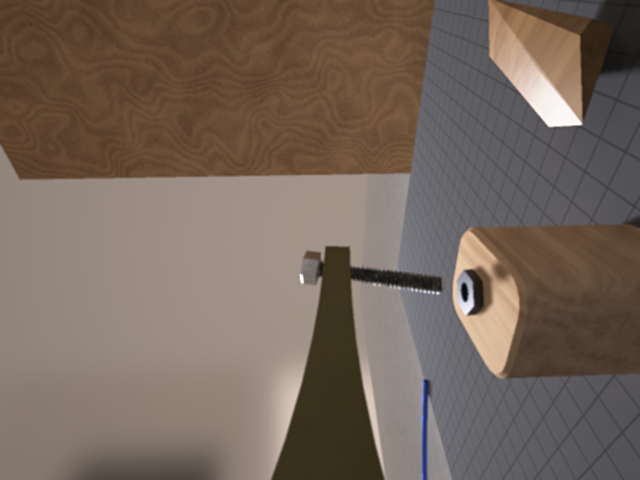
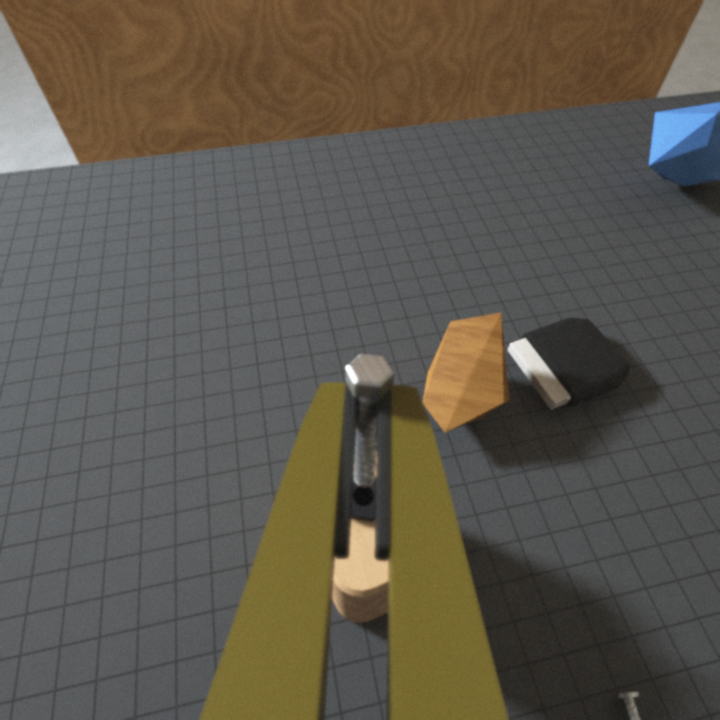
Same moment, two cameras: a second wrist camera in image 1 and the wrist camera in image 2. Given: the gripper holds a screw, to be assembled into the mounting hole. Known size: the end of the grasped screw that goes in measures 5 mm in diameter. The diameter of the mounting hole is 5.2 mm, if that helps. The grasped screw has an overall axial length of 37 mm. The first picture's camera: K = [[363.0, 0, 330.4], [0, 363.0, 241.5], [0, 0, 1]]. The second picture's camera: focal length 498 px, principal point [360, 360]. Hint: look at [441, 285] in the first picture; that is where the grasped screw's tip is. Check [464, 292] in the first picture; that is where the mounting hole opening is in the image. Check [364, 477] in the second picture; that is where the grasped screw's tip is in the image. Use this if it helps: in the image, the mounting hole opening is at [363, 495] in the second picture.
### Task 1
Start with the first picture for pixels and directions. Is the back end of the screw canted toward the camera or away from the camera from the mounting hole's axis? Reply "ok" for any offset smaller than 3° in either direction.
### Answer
away
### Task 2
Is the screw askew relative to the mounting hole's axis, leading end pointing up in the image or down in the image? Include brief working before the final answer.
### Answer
Leading end at [441, 285]
30 mm back along its center line: [328, 270]
If it were straight, that would be at [327, 288]
The difference has a component of 18.3 px up in the image
At about 3.81 px/mm, that's 18.3 / 3.81 = 4.8 mm
Its back end leans asin(4.8 / 30) = 9° that way, so its leading end points down in the image
Answer: down
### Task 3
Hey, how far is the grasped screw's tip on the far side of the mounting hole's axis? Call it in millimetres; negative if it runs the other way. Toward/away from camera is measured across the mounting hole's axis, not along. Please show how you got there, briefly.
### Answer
The first picture: leading end at [441, 285], mounting hole at [464, 292]
The second picture: leading end at [364, 477], mounting hole at [363, 495]
Let g be the gap along the axis, d the offset away from the first picture's camera, and s the offset downward in the first picture
s ≈ -2.0 mm
In the first picture it looks 5.4 mm out along the axis: 0.93 g + 0.37 d = 5.4
In the second picture it looks 0.0 mm across the axis (right is positive): -0.85 d - 0.53 s = 0.0
Solving: g = 5.3 mm, d = 1.2 mm
Answer: 1.2
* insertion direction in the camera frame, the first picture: [1.00, -0.02, 0.03]
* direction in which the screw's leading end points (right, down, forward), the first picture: [0.99, 0.12, -0.08]
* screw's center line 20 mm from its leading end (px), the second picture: [367, 425]
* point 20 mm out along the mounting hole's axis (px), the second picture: [364, 462]
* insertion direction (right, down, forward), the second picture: [-0.01, 0.57, 0.82]
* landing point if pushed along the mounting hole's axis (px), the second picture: [363, 486]
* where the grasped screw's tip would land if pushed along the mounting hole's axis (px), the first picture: [462, 284]
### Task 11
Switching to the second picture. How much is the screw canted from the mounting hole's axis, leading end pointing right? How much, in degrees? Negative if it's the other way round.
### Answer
-1
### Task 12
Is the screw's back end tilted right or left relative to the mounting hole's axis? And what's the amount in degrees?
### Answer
1° right
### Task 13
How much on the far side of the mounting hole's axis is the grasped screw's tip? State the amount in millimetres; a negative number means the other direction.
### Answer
2.3
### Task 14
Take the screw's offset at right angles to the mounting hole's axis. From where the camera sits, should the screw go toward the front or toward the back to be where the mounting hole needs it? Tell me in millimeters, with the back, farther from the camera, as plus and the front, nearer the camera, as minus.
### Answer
-2.3 mm
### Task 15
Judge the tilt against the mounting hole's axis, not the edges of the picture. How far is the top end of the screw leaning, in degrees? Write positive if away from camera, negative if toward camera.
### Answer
+11°
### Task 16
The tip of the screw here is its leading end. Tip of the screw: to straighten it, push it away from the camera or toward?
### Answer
Away
